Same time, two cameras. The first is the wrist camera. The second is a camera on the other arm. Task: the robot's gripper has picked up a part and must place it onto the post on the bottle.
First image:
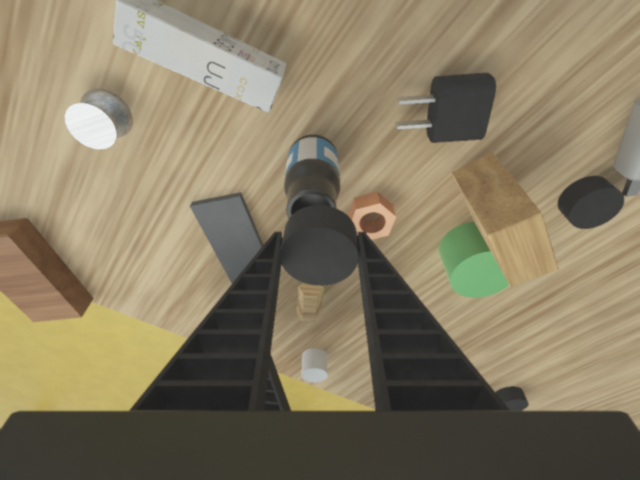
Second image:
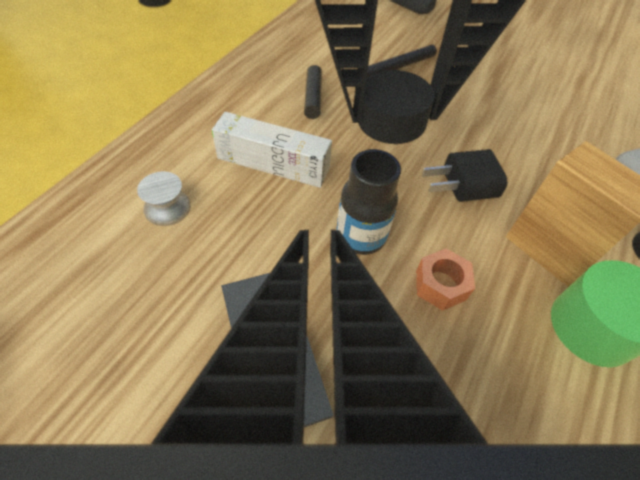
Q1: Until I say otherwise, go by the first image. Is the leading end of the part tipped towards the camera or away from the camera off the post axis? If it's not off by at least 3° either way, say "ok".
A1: ok
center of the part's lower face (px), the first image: (320, 234)
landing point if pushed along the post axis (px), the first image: (320, 203)
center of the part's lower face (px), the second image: (392, 120)

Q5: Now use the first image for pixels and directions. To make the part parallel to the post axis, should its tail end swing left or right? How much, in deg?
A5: right, 3°

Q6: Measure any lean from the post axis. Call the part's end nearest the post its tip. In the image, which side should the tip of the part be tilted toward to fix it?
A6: Left

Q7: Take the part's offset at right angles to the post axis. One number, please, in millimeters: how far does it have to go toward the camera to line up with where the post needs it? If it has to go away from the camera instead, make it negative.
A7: -4.6 mm
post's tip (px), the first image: (311, 212)
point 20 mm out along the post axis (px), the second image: (383, 132)
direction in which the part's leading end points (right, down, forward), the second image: [0.00, 0.57, 0.82]
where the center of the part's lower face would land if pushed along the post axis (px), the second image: (383, 158)
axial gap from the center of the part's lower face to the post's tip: 22.5 mm
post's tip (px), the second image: (376, 166)
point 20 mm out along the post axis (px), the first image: (310, 239)
